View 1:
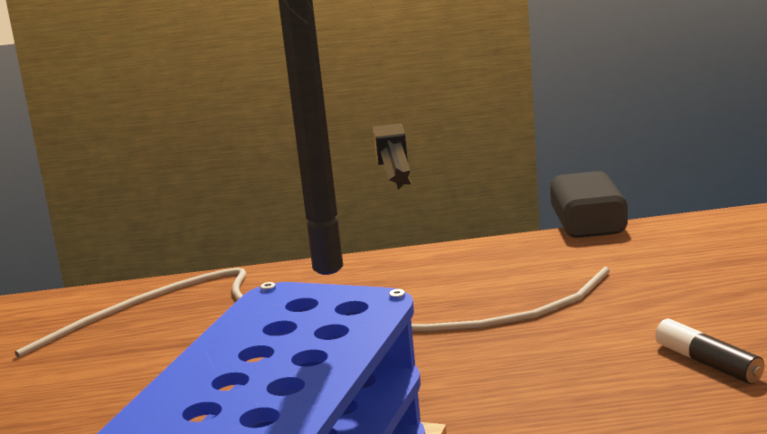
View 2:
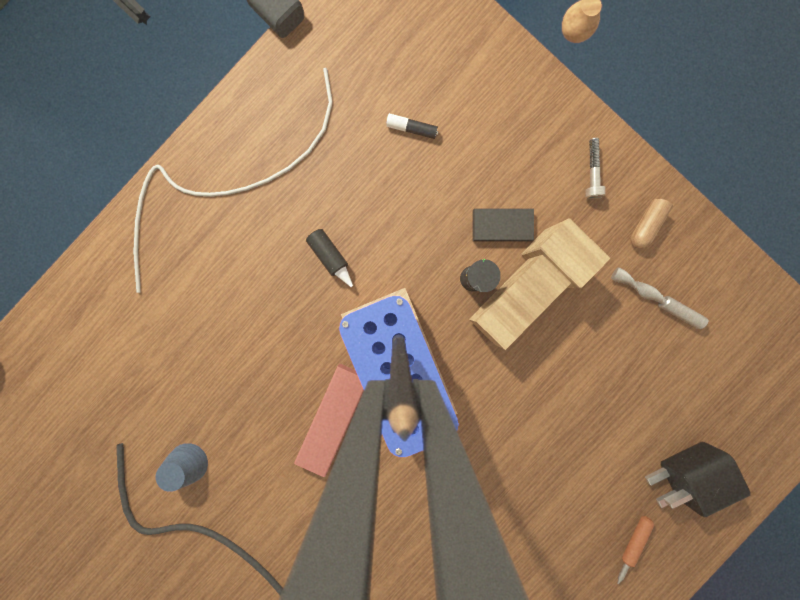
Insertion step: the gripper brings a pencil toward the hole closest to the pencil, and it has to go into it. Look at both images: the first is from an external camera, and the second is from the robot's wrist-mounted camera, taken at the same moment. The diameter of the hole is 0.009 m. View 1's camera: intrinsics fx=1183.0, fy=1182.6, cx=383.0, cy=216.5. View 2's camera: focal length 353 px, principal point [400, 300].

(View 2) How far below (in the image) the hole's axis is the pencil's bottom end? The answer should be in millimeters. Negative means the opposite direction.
-1
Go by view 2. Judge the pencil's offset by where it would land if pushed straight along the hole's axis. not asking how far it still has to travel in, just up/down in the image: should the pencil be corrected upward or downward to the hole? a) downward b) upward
a
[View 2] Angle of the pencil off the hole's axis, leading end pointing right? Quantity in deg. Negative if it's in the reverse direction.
-1
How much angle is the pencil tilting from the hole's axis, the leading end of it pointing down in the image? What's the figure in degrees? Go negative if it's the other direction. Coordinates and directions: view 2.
-1
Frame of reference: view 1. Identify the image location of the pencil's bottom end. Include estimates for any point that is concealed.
[328, 270]
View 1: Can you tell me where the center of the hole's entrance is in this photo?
[331, 331]
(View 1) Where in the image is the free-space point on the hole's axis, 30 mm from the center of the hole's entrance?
[318, 221]
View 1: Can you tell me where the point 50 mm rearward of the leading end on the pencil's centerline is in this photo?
[304, 75]
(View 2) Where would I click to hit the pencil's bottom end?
[398, 340]
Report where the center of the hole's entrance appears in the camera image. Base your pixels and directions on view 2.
[398, 339]
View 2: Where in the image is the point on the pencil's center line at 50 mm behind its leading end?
[399, 355]
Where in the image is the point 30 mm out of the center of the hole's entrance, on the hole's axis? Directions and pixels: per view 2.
[398, 346]
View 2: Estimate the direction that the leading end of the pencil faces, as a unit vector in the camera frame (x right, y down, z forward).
[-0.01, -0.02, 1.00]
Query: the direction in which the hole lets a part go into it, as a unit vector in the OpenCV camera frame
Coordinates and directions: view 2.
[0.00, -0.01, 1.00]
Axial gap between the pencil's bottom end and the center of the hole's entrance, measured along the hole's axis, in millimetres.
16 mm
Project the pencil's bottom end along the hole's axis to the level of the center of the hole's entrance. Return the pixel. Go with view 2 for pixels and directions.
[398, 337]
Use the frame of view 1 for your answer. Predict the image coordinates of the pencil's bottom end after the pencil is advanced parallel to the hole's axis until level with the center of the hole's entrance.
[335, 329]
